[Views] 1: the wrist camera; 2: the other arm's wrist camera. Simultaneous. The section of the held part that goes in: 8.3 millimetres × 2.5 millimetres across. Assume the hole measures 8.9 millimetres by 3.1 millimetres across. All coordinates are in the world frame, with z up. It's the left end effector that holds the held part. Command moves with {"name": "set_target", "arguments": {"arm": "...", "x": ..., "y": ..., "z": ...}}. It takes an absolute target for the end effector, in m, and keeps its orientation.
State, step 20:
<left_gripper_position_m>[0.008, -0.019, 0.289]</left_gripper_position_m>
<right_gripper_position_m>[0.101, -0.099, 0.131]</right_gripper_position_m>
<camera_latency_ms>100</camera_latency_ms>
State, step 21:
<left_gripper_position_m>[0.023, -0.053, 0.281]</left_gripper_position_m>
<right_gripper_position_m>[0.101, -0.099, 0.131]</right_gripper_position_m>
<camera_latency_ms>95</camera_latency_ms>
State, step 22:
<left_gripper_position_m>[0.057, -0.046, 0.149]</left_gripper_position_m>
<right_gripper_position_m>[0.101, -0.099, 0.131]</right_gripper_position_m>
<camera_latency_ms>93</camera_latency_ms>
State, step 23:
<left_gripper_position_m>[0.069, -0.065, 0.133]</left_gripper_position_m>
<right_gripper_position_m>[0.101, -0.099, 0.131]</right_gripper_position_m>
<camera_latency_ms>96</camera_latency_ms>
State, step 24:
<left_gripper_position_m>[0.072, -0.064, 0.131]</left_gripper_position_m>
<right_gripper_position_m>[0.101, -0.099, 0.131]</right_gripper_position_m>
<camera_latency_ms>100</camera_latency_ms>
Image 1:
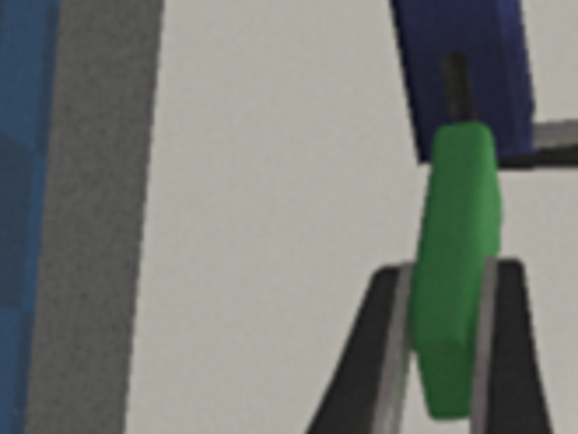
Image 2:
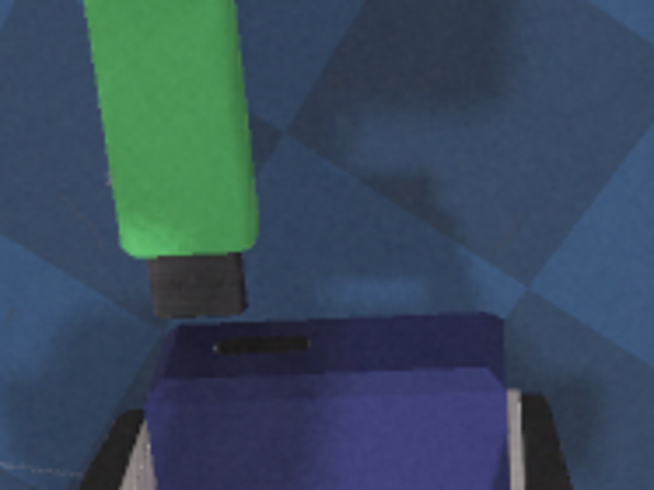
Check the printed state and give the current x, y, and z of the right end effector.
[0.101, -0.099, 0.131]
